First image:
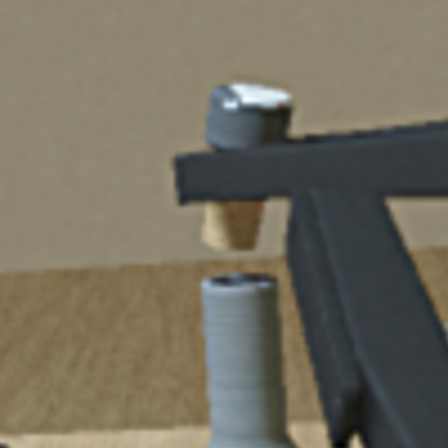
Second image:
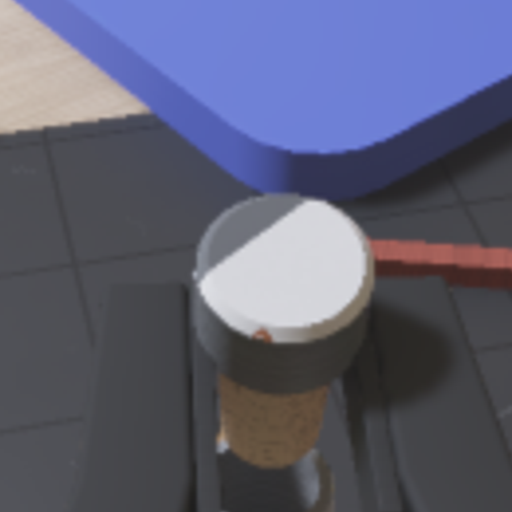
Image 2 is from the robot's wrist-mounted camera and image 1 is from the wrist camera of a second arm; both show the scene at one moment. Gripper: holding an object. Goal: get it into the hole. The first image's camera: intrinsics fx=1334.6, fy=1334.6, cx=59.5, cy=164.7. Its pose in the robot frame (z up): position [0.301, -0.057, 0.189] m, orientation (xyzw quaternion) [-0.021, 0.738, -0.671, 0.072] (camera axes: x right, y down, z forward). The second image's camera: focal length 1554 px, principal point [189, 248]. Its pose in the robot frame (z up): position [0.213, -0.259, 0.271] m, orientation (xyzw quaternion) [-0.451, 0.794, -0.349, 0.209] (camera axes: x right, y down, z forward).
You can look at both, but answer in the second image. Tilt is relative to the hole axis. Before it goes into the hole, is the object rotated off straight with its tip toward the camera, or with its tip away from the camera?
It's rotated with its tip away from the camera.
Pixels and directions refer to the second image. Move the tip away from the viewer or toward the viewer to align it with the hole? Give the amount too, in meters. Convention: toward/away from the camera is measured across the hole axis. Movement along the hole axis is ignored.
Toward, 0.002 m
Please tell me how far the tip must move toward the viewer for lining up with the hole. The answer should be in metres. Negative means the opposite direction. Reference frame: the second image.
0.002
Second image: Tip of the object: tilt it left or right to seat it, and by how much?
Right by 2°
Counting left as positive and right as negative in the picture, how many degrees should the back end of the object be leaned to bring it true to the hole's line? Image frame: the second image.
2°
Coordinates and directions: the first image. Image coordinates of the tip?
[229, 243]
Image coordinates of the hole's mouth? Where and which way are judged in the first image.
[239, 279]
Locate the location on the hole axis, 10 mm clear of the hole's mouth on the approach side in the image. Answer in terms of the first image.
[236, 229]
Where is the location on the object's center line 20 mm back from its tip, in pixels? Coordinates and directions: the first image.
[244, 145]
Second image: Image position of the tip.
[270, 422]
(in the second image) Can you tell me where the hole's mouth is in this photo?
[263, 481]
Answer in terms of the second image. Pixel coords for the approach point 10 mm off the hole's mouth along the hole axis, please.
[265, 419]
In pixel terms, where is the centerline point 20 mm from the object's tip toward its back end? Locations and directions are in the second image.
[279, 321]
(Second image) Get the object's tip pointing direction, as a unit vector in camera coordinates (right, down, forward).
[0.00, 0.57, 0.82]
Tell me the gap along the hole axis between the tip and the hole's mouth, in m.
0.007 m
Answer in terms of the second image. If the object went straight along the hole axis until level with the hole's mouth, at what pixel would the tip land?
[269, 465]
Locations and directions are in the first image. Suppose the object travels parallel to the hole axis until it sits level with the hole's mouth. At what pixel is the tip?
[231, 278]
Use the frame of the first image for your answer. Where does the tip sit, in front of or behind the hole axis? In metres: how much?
Behind, 0.002 m
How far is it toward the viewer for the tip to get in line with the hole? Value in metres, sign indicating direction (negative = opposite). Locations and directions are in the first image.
0.002
